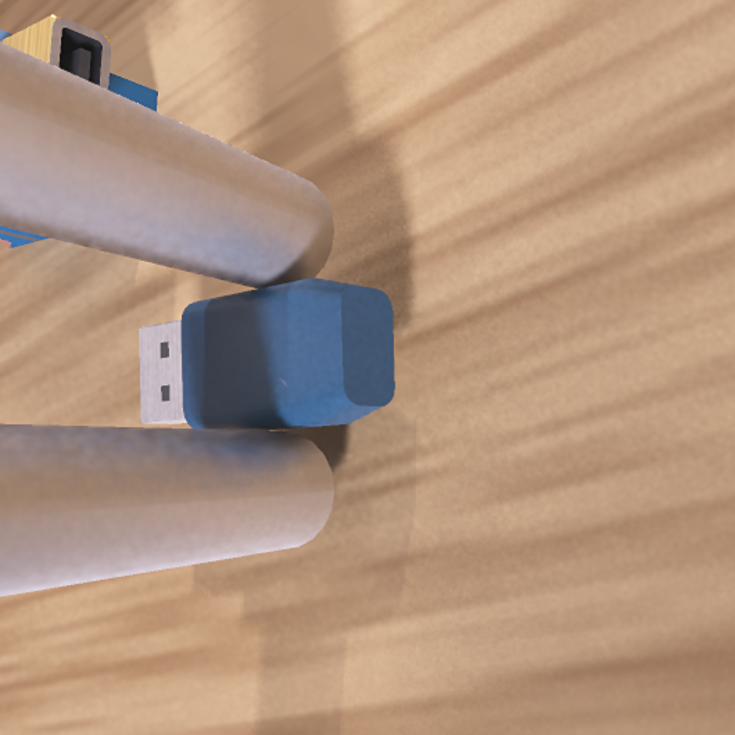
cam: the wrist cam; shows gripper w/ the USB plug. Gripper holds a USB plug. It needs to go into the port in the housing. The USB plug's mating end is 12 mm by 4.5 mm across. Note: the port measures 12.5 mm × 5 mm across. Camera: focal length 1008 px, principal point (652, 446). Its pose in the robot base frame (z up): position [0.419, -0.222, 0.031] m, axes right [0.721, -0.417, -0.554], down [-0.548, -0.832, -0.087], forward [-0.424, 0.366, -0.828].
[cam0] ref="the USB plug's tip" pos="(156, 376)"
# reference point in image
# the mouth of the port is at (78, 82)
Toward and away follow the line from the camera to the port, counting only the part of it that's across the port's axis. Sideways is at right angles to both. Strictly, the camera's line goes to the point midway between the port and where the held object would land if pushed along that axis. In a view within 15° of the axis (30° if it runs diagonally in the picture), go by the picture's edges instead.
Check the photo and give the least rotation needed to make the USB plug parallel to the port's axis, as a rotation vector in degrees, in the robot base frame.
[0, 0, -1]
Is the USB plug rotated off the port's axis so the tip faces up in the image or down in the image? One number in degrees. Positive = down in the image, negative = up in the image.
1
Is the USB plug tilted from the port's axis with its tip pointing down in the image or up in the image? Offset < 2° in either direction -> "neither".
neither
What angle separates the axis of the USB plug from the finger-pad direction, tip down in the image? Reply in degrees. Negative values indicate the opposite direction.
2
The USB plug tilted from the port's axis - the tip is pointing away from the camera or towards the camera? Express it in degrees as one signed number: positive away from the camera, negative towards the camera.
-1
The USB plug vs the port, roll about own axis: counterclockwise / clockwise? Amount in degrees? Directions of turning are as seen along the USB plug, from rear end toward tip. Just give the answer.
5° counterclockwise
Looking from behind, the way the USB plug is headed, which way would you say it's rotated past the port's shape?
Counterclockwise.
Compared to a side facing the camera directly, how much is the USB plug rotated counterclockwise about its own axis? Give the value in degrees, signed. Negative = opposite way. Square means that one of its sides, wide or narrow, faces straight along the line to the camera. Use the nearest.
-11
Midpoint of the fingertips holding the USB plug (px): (281, 361)
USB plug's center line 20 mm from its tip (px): (254, 362)
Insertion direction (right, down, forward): [-0.83, 0.02, 0.55]
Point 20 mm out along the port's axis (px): (168, 43)
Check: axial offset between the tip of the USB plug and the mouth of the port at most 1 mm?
No
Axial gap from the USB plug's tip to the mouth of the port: 7.4 mm
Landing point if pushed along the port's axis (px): (124, 379)
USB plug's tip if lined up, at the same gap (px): (110, 68)
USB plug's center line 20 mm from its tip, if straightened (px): (253, 366)
